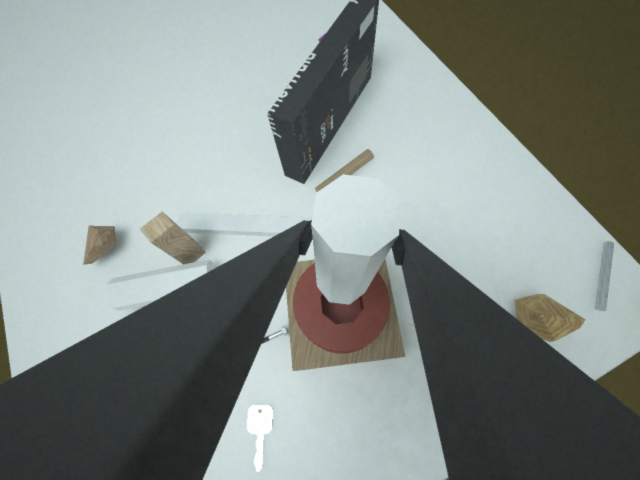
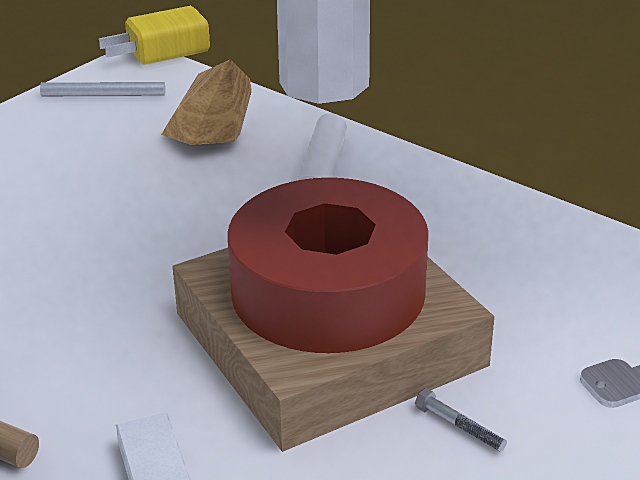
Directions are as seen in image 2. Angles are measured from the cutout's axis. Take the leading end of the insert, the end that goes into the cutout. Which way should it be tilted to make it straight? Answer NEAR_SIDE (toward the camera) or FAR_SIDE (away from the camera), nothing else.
FAR_SIDE

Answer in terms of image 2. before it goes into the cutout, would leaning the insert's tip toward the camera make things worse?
yes

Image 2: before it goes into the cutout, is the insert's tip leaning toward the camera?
yes

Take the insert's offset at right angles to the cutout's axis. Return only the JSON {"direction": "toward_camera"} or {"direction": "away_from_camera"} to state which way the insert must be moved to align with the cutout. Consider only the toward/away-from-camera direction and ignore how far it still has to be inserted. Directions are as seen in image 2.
{"direction": "away_from_camera"}

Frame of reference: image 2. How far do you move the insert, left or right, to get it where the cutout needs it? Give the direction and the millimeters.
1.9 mm right

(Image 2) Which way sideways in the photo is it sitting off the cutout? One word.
left

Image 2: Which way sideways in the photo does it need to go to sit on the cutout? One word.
right
